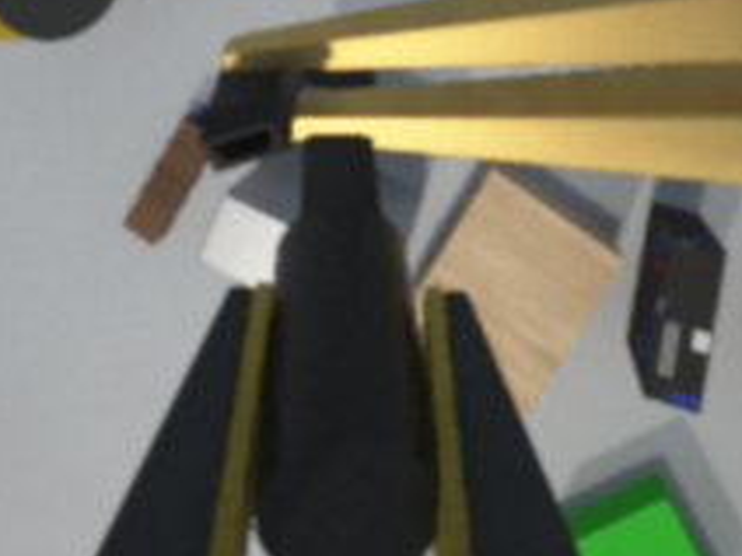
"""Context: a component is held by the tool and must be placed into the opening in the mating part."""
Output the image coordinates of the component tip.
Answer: (336, 141)

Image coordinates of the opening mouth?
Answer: (244, 146)

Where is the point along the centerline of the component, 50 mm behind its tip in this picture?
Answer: (348, 469)

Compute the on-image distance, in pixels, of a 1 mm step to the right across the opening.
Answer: 6.8

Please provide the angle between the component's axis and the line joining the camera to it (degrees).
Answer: 31°

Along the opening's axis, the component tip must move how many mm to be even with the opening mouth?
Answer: 5 mm

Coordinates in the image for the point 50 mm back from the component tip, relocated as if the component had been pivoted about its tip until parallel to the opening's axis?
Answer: (320, 517)

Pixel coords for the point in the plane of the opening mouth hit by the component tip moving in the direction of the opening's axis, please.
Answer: (337, 120)

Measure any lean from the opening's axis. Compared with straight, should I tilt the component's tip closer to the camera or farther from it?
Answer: Closer to the camera.

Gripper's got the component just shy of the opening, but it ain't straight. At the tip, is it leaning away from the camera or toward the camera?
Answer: Away

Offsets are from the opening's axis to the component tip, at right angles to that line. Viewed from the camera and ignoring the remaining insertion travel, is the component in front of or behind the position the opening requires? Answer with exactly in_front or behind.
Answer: in_front

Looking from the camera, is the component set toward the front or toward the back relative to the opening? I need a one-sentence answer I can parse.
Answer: It is set toward the front.

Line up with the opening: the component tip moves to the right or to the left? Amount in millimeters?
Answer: Left, 13 mm

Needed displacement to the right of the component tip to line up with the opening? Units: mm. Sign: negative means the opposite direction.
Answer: -13

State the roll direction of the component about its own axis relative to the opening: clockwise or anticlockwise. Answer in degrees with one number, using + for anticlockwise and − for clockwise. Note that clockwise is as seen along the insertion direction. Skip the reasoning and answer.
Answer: -21

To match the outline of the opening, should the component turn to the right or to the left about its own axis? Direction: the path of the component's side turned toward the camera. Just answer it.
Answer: Left

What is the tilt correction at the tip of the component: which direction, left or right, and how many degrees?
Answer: Right, 2°
